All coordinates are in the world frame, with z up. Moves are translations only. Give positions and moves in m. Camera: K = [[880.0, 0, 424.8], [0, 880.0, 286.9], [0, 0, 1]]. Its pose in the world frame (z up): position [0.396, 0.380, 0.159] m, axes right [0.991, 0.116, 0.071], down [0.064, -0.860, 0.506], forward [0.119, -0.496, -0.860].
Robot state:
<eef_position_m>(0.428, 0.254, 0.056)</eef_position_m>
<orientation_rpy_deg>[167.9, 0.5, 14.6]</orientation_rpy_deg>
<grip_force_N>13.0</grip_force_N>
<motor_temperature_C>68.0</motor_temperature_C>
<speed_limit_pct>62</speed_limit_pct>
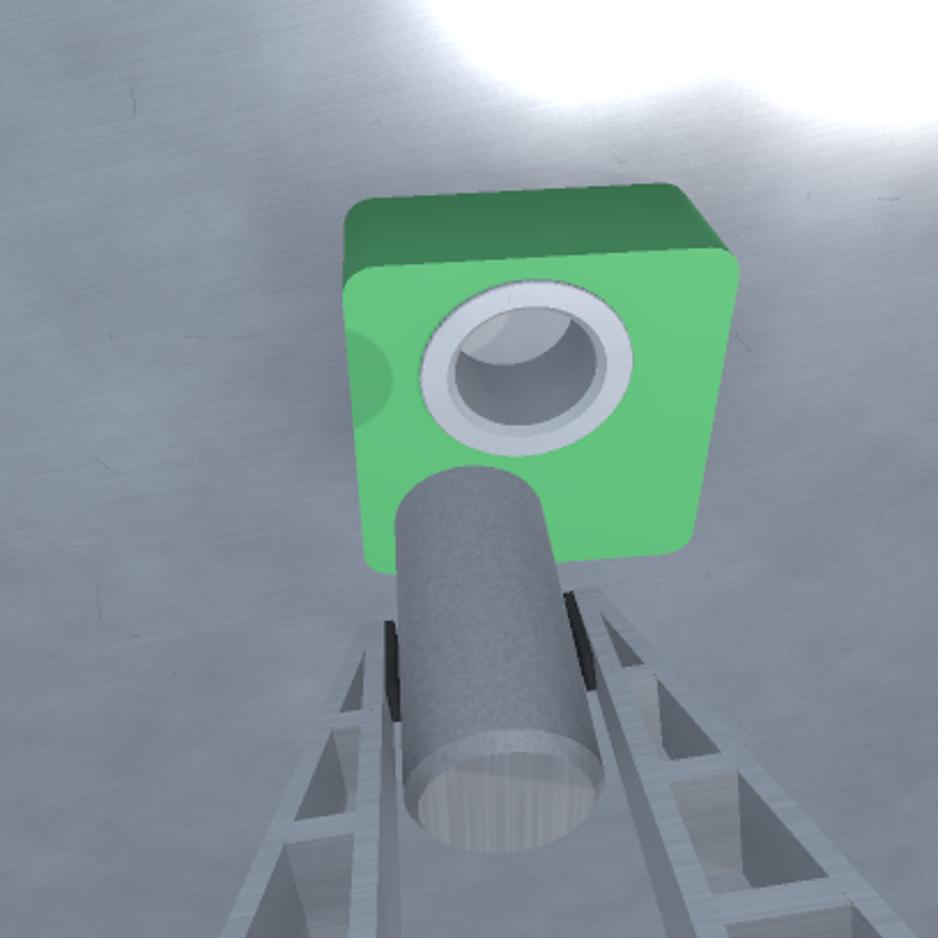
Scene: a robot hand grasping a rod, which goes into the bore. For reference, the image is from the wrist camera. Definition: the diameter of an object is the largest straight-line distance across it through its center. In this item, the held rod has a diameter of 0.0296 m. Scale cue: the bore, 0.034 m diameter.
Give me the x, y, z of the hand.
(0.428, 0.254, 0.056)
